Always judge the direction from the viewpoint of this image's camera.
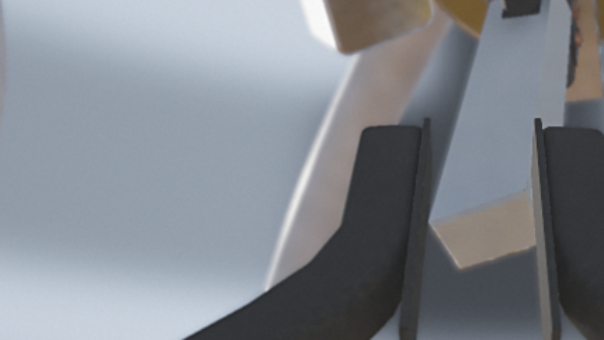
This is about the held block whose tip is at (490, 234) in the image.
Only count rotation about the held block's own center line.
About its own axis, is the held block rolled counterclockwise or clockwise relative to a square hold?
counterclockwise
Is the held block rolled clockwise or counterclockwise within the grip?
counterclockwise
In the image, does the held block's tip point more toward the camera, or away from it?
toward
